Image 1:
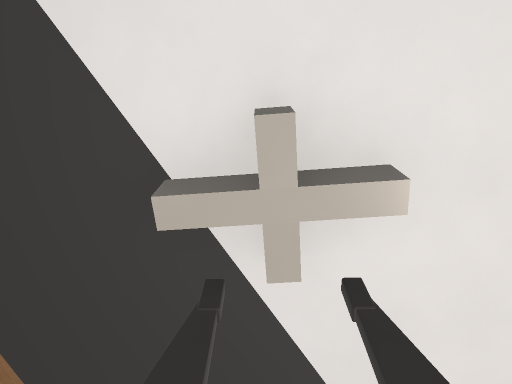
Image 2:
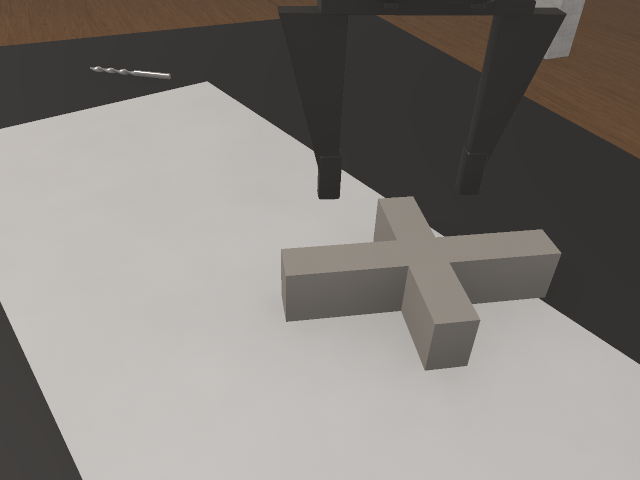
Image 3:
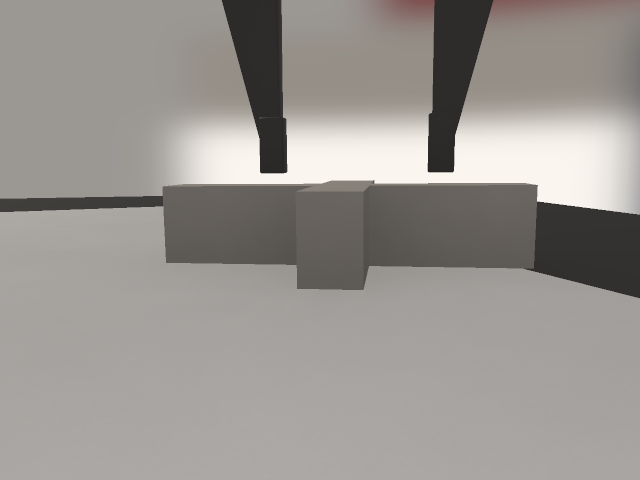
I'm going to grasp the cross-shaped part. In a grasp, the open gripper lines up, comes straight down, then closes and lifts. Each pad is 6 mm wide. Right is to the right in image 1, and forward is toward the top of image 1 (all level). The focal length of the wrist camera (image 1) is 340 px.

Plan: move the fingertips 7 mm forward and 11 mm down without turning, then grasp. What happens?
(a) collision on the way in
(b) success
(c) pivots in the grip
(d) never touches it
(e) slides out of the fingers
b

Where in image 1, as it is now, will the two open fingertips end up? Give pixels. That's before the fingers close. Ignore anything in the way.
(226, 261) and (337, 260)

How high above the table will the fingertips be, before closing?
19 mm

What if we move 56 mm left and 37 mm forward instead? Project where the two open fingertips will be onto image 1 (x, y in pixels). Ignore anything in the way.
(107, 220) and (231, 218)
